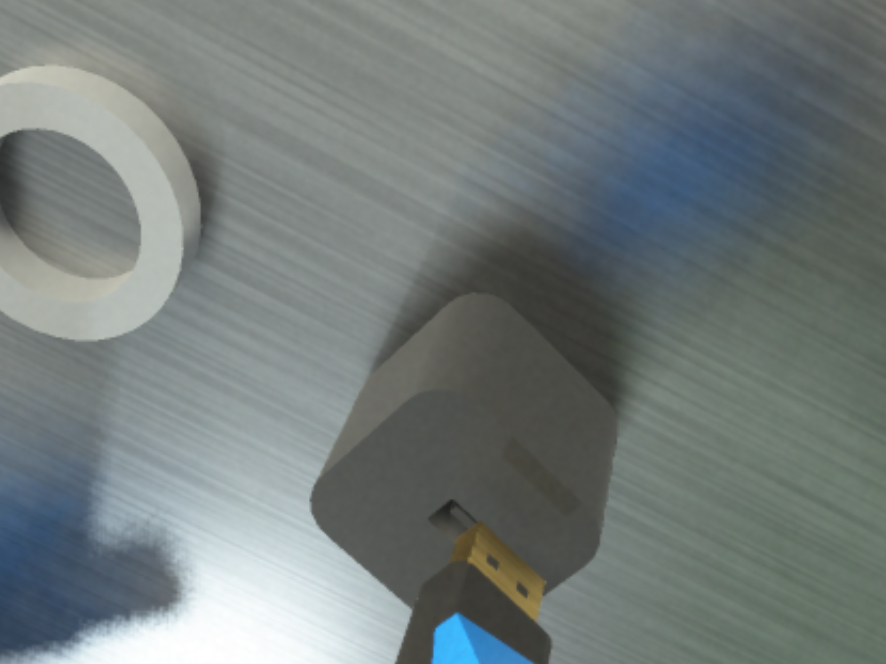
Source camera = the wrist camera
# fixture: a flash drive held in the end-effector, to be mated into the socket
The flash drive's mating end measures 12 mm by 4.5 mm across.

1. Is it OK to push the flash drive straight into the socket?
Not yet. Shift the flash drive 4.2 mm to the left and 2.8 mm further from the camera. Then slide it straight in.

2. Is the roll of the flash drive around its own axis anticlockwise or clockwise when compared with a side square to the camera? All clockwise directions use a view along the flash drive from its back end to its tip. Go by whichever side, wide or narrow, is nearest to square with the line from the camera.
clockwise
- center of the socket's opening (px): (473, 539)
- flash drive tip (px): (501, 559)
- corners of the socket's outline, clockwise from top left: (426, 519), (452, 498), (519, 559), (493, 579)
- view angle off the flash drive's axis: 35 degrees
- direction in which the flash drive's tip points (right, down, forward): [0.17, -0.58, 0.80]
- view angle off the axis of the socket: 35 degrees
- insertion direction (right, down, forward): [0.18, -0.59, 0.79]
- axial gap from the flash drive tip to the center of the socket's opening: 6.7 mm
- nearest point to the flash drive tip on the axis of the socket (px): (464, 568)
